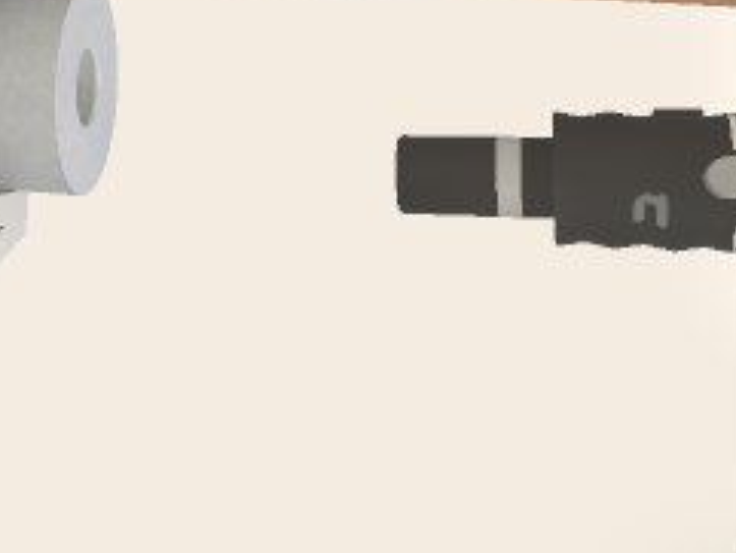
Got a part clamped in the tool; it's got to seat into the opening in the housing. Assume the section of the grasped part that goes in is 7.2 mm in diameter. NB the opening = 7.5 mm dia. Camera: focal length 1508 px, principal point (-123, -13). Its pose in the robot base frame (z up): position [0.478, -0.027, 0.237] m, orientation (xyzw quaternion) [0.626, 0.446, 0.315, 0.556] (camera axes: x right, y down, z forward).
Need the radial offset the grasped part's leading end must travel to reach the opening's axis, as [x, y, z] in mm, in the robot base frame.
[-6.8, 0.0, -5.7]
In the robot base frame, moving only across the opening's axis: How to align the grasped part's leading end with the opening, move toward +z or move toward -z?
-z
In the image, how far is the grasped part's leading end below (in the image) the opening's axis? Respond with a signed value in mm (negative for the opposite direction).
6.4
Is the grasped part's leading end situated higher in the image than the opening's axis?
no
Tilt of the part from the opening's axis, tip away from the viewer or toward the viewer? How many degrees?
0 deg
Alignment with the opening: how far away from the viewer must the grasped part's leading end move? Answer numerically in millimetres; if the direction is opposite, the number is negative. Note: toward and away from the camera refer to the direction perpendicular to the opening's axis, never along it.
-6.1
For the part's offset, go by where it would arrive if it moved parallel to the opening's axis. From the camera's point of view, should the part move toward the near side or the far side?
Toward the near side.
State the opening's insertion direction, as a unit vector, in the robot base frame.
[0.00, -1.00, -0.01]
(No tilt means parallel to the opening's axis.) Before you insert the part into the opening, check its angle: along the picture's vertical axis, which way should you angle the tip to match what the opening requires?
Up
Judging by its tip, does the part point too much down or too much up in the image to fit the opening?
down
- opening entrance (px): (88, 86)
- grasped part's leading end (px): (399, 174)
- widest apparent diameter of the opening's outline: 77 px
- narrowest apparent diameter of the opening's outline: 22 px
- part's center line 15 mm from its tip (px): (579, 178)
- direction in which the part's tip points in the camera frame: [-0.91, 0.02, 0.42]
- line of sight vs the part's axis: 84 deg
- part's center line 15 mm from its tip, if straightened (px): (579, 186)
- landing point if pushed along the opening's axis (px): (102, 153)
